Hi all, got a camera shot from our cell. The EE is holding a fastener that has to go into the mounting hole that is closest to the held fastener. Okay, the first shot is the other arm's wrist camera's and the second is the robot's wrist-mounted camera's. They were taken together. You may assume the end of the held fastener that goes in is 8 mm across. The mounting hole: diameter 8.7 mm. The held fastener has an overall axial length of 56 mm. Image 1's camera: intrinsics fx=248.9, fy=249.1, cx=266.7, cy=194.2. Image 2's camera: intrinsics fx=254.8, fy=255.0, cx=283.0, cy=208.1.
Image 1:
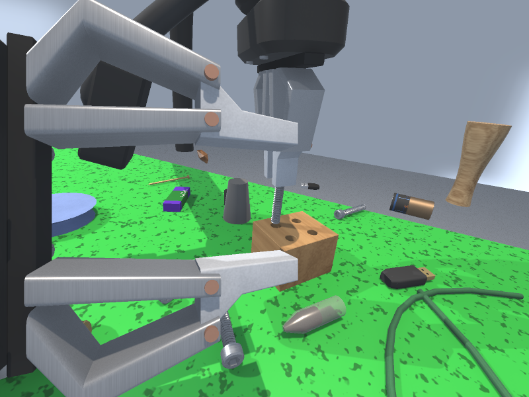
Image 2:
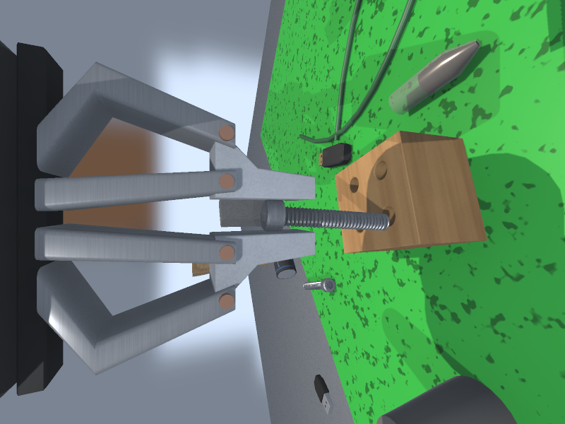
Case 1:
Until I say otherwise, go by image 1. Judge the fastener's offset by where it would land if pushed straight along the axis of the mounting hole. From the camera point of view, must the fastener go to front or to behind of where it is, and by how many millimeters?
To front, 3 mm

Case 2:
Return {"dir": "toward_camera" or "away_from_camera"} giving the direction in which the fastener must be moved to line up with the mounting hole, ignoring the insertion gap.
{"dir": "toward_camera"}

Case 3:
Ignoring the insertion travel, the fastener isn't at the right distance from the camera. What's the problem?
It's too far from the camera.

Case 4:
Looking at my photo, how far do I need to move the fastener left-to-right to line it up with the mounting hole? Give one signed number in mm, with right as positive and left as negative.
+1 mm

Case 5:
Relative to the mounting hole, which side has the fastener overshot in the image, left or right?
Left

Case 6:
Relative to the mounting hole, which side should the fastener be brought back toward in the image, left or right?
Right

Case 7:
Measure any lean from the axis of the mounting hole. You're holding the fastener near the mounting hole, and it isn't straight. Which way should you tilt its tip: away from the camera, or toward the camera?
toward

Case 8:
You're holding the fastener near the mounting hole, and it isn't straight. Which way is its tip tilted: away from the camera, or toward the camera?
away
